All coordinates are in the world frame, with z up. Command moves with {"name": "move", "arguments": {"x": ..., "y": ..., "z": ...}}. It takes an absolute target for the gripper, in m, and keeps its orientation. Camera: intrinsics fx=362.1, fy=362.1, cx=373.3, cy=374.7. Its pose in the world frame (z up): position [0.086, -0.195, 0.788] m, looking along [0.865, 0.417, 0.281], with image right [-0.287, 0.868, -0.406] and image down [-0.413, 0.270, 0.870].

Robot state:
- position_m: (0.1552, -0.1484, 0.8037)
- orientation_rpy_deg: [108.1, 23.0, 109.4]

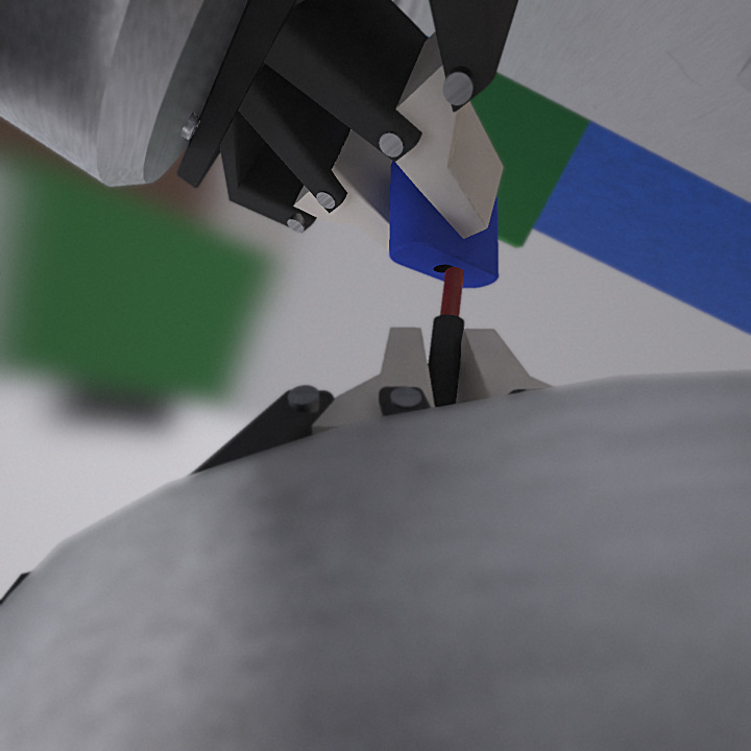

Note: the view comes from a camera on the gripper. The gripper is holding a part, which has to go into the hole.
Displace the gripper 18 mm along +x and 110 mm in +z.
{"name": "move", "arguments": {"x": 0.1732, "y": -0.1484, "z": 0.9137}}
